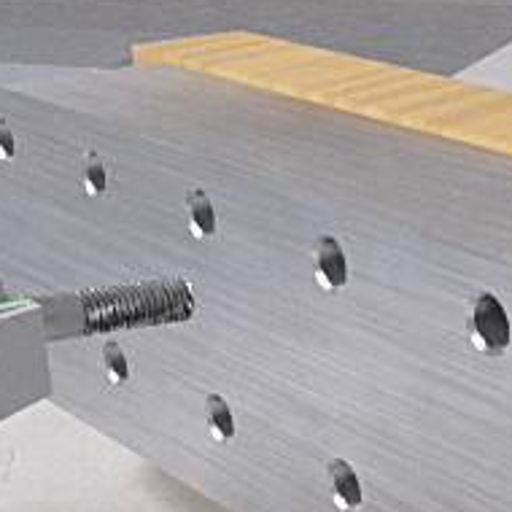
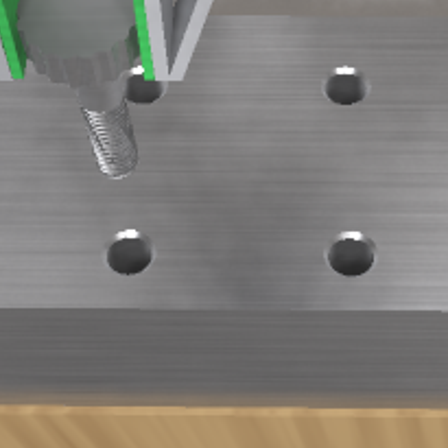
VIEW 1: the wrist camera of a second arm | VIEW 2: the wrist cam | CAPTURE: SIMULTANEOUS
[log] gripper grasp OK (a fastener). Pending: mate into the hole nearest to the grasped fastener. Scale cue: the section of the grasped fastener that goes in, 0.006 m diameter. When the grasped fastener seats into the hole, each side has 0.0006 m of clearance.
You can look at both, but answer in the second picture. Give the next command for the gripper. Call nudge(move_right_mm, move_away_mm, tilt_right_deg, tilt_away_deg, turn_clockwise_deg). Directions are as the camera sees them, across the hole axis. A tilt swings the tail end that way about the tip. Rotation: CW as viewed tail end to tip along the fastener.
nudge(-0.9, 0.2, 2, 6, 0)
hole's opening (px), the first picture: [329, 263]
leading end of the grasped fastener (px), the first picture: [184, 298]
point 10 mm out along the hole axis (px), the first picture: [267, 279]
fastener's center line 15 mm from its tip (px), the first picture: [77, 314]
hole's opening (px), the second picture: [128, 253]
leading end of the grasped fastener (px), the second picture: [117, 161]
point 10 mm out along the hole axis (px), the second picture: [121, 214]
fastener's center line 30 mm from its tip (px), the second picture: [80, 15]
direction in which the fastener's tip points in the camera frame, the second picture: [0.03, 0.37, 0.93]
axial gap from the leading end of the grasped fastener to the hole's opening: 22.2 mm
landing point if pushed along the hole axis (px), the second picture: [134, 253]
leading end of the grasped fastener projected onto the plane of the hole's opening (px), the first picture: [325, 262]
